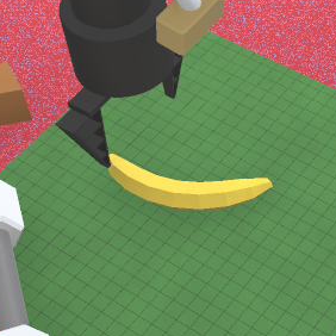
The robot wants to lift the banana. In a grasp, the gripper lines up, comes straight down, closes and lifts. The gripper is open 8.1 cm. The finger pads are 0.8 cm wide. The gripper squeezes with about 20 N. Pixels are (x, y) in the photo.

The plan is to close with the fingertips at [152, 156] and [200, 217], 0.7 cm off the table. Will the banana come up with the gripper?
Yes
